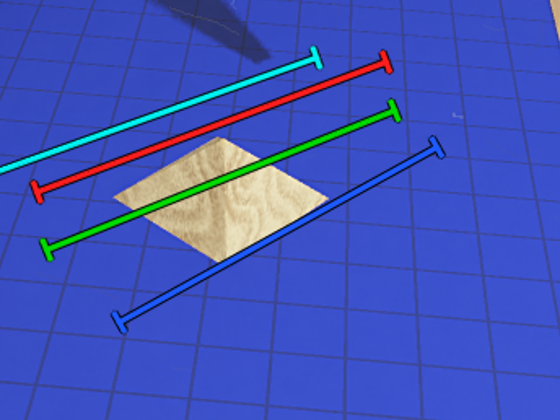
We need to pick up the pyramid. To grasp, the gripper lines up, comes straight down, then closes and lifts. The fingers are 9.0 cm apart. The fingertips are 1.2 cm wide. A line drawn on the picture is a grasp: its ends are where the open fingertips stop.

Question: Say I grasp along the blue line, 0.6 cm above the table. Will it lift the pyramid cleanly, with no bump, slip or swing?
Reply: No
